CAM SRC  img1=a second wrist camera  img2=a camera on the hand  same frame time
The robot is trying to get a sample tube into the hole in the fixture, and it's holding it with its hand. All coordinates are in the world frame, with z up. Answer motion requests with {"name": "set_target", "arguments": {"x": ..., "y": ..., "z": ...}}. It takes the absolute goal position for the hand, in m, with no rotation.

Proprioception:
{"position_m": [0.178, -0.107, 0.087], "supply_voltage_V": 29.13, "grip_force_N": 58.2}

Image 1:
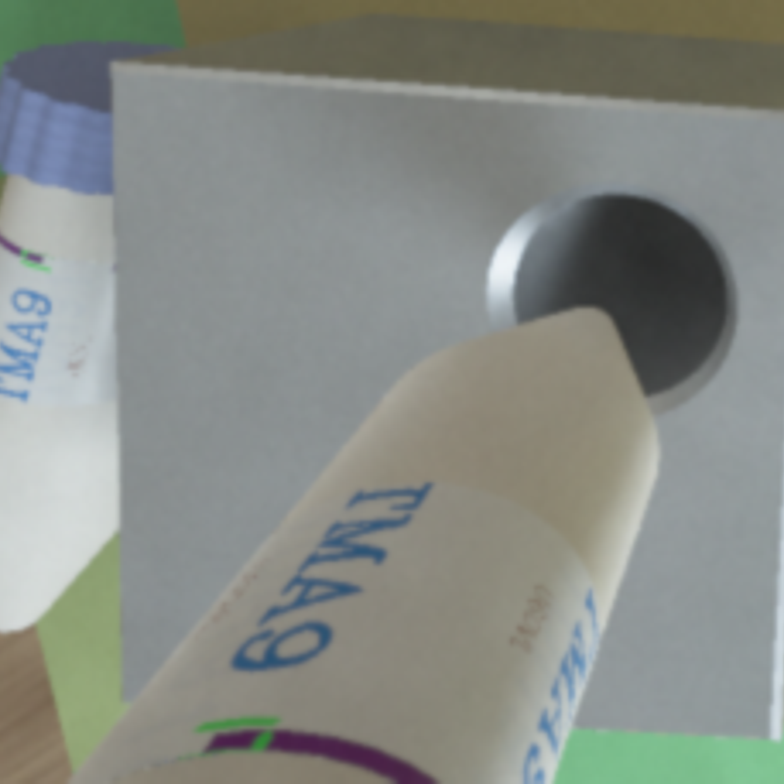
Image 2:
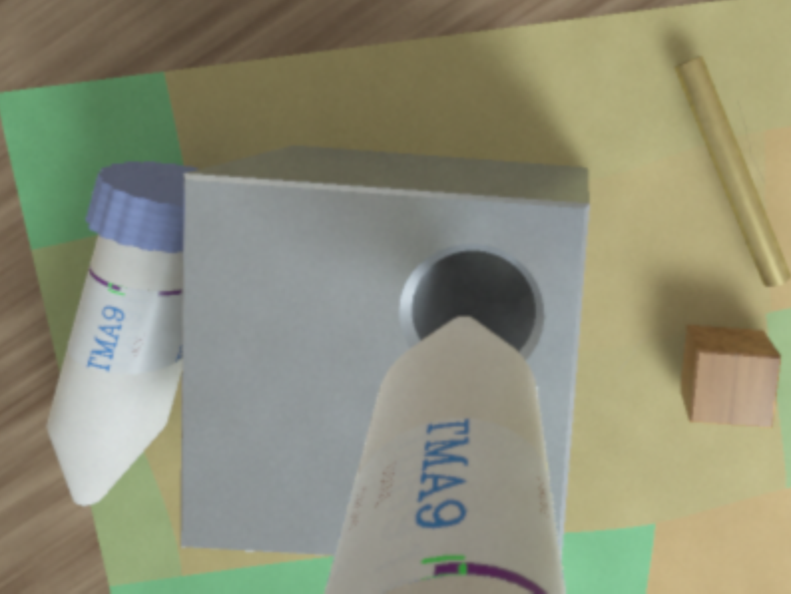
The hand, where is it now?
[0.178, -0.107, 0.087]

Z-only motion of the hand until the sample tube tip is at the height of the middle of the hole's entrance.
{"name": "set_target", "arguments": {"x": 0.178, "y": -0.107, "z": 0.082}}

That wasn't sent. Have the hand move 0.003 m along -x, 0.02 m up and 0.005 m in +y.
{"name": "set_target", "arguments": {"x": 0.175, "y": -0.102, "z": 0.107}}

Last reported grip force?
58.2 N
